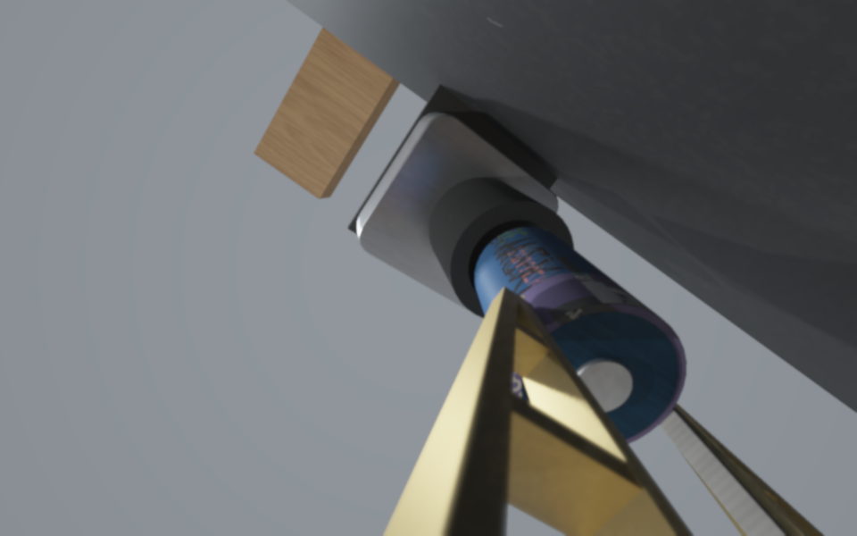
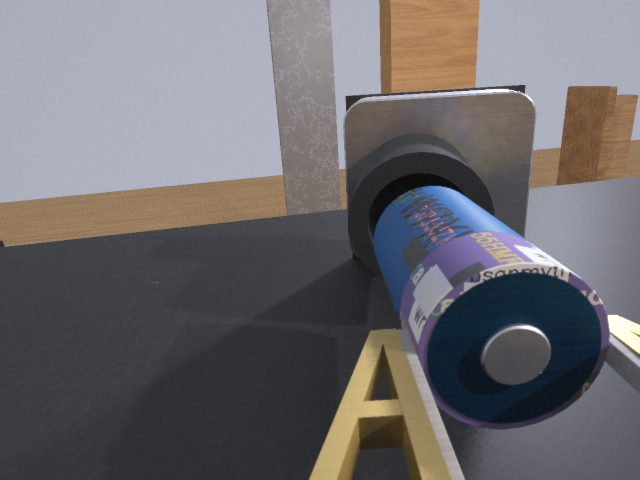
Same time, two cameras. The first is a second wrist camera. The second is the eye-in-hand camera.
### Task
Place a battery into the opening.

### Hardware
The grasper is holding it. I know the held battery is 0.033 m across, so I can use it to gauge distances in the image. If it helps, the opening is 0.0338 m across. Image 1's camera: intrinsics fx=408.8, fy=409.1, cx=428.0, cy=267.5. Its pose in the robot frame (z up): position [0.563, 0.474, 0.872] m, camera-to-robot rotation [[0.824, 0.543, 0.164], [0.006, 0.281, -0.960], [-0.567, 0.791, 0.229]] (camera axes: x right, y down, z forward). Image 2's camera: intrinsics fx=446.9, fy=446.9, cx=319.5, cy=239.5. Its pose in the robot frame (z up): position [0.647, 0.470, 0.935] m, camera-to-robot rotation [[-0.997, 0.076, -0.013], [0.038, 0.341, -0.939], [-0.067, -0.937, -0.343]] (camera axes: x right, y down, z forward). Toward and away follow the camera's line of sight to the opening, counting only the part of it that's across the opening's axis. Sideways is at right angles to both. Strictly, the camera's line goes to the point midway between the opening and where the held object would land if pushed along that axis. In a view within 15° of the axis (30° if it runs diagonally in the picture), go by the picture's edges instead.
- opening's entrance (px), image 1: [513, 265]
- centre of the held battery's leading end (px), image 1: [524, 275]
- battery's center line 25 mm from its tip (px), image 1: [545, 306]
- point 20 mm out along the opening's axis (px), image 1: [535, 288]
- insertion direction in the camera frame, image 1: [-0.17, -0.38, 0.91]
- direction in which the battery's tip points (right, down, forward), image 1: [-0.01, -0.32, 0.95]
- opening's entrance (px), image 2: [419, 223]
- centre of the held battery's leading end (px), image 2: [428, 239]
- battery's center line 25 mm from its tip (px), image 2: [452, 271]
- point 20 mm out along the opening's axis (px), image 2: [422, 245]
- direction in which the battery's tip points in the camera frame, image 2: [-0.01, -0.32, 0.95]
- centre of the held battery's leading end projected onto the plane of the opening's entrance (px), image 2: [425, 225]
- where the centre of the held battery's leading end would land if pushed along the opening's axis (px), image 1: [510, 260]

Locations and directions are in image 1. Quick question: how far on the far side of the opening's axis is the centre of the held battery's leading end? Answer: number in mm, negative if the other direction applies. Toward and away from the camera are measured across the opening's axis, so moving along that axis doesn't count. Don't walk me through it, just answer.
-2.1

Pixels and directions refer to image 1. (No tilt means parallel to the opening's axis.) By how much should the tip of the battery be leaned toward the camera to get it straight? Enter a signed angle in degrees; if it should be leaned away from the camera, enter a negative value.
9°

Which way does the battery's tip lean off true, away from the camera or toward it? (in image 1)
Away

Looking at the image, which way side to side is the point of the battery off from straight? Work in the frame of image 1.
Right
